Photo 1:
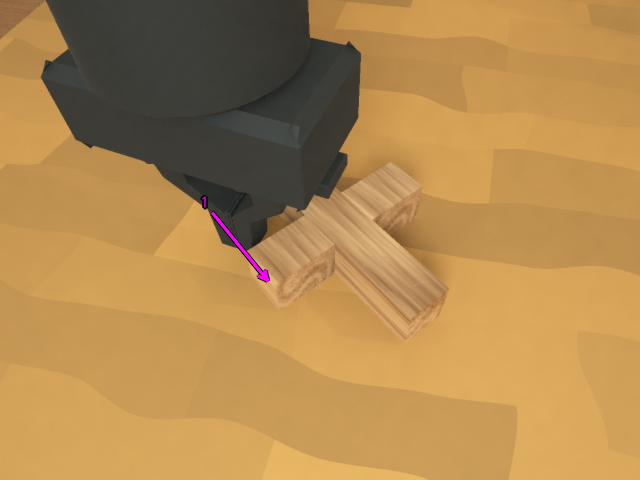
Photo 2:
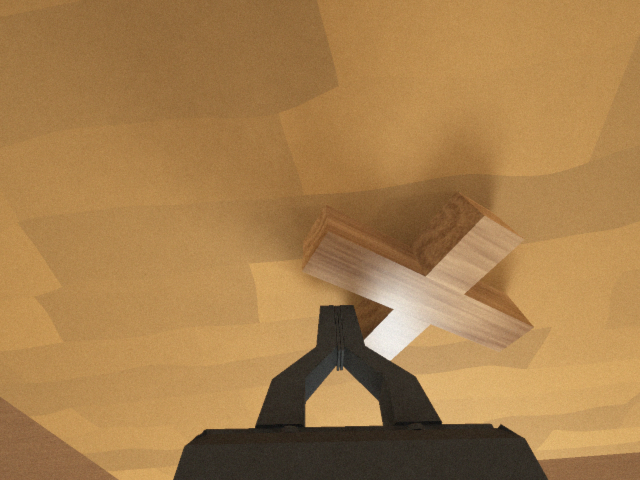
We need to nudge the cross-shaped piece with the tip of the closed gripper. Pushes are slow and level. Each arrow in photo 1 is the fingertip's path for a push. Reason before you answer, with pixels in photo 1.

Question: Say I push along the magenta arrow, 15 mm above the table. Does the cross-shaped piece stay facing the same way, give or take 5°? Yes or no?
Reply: Center of mass: [338, 232]
Path: [212, 213] to [267, 279]
Looking along the push, its line passes 39 mm right of the center of mass.
Pushing on the right turns it counterclockwise.
Answer: No
